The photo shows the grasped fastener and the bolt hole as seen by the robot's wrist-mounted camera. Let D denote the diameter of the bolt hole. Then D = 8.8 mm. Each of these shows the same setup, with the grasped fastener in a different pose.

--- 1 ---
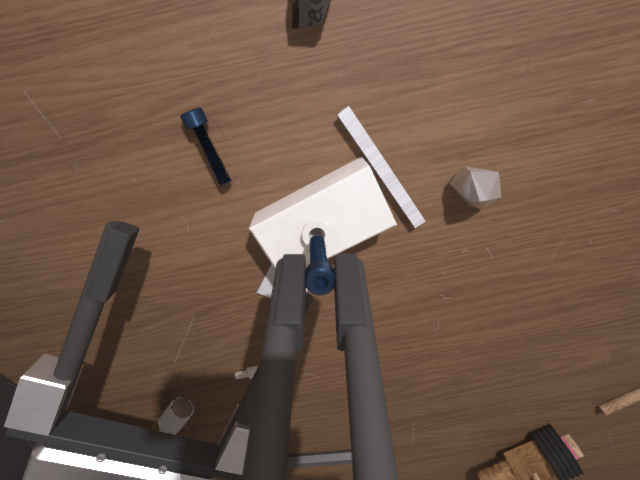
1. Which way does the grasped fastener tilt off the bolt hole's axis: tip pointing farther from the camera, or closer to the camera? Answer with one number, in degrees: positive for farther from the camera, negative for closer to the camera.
0

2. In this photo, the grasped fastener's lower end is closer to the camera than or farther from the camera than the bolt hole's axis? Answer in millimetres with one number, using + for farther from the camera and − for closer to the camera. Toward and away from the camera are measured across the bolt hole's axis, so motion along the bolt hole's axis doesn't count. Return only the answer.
0

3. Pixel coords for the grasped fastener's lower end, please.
(317, 241)

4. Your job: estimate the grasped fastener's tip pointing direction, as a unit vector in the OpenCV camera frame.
[-0.04, -0.39, 0.92]

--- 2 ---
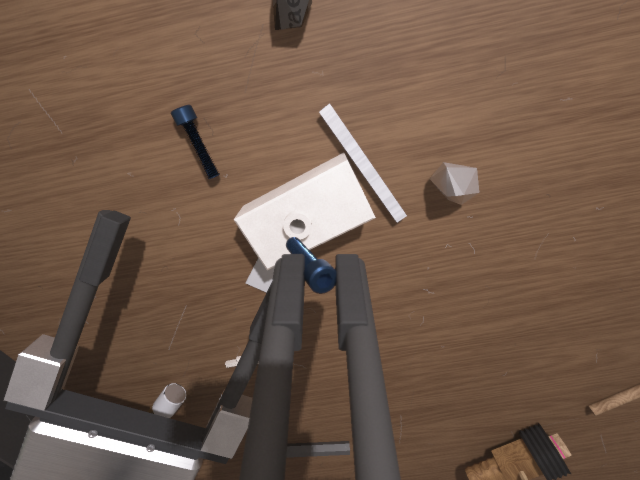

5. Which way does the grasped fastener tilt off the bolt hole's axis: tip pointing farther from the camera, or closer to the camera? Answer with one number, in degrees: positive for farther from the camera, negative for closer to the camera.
5

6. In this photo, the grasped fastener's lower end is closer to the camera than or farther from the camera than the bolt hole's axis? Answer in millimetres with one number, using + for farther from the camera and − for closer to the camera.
2

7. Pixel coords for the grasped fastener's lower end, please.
(292, 243)

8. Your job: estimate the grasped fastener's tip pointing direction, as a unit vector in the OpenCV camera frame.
[-0.37, -0.35, 0.86]

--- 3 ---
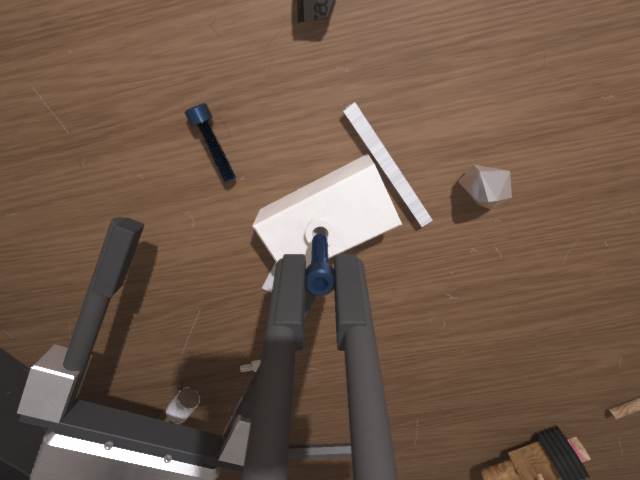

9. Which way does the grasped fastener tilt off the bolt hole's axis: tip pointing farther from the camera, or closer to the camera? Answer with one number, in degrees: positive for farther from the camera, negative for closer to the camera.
0

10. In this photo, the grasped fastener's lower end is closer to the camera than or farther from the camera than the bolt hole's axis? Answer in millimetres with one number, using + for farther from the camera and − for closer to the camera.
0

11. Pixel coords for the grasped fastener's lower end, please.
(319, 240)

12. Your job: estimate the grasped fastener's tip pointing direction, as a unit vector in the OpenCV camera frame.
[0.00, -0.42, 0.91]

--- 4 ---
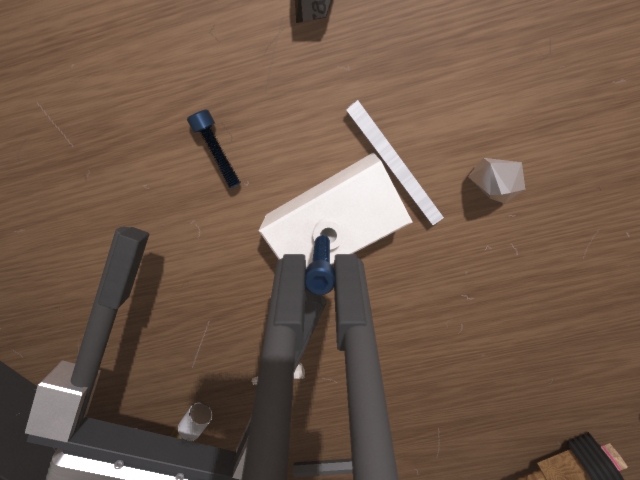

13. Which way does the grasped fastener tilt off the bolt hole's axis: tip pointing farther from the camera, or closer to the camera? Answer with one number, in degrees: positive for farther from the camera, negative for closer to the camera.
0

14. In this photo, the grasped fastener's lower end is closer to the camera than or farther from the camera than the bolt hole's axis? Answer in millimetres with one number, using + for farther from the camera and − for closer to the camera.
2

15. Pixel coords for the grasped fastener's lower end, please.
(322, 242)

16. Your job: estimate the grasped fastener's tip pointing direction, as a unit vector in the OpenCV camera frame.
[0.03, -0.39, 0.92]

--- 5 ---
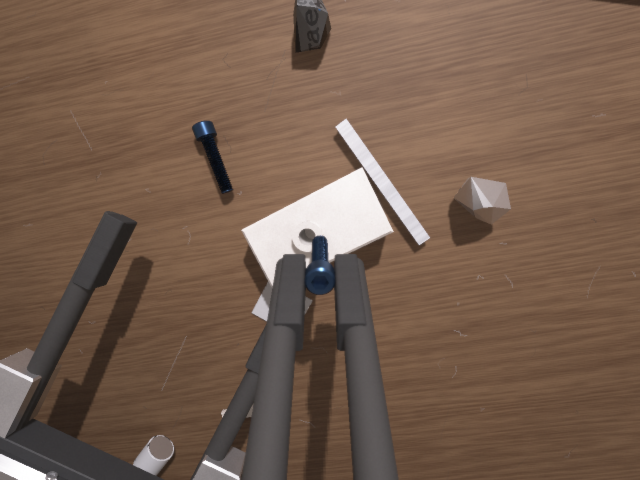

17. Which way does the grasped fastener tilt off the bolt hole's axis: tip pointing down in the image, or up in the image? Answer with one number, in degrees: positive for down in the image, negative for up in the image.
-14

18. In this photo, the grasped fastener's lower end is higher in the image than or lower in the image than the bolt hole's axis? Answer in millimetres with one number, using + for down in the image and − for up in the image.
2

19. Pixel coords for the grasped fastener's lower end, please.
(320, 242)

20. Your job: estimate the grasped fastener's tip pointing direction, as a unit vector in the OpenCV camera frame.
[0.00, -0.38, 0.92]

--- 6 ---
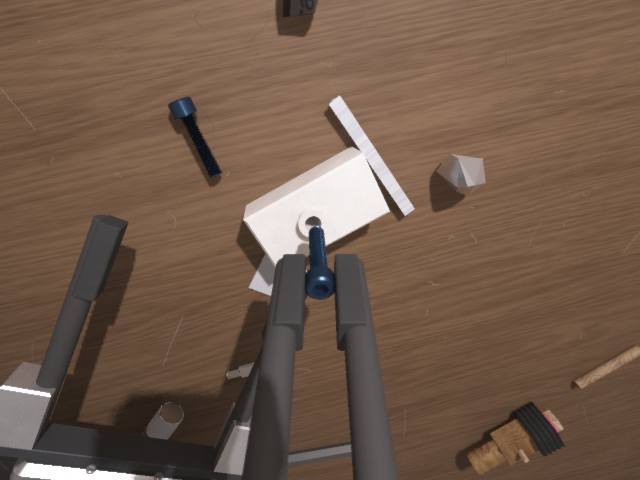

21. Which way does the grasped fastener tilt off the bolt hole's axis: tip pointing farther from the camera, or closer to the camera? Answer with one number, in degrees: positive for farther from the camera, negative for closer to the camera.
-11

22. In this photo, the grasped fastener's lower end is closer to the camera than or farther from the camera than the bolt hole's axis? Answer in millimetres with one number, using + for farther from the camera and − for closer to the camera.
0

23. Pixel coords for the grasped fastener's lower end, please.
(316, 232)

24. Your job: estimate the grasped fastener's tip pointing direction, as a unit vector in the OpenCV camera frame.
[-0.05, -0.58, 0.82]

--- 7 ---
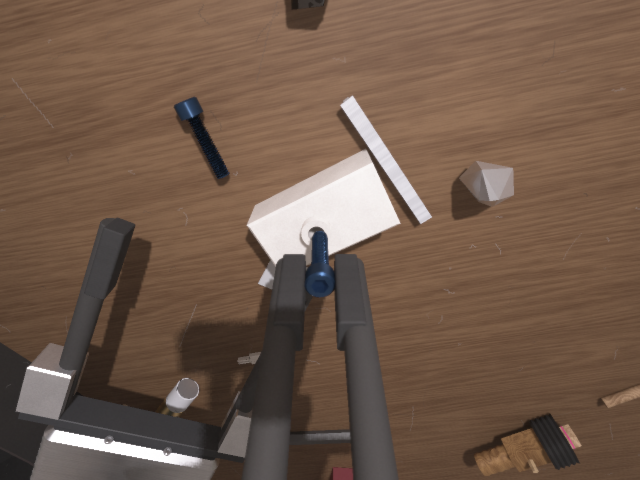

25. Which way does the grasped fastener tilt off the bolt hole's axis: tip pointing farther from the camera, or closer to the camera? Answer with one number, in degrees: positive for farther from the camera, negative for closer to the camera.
0

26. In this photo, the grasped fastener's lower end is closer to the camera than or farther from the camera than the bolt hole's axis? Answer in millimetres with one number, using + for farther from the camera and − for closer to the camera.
0

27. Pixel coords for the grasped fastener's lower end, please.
(320, 237)

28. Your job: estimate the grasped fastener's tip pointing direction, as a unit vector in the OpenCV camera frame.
[0.00, -0.48, 0.88]

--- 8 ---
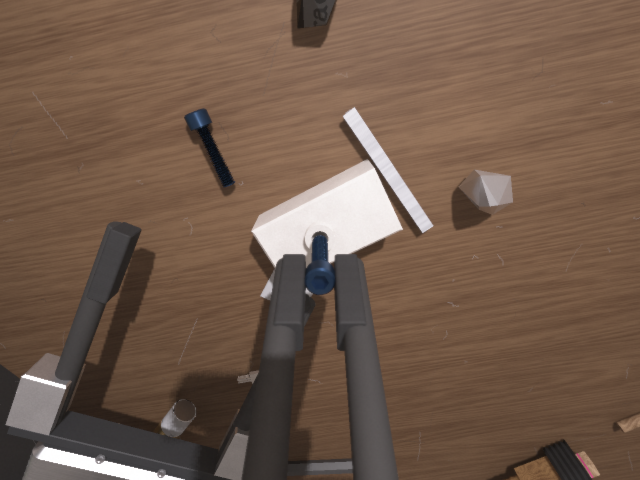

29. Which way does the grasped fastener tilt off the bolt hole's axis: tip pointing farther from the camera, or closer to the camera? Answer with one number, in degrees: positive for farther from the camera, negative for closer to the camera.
0

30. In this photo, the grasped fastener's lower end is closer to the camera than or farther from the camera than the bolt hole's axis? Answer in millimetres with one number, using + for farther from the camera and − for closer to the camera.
0

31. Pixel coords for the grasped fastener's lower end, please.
(320, 242)

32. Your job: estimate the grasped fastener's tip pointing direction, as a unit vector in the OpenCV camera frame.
[0.00, -0.38, 0.92]
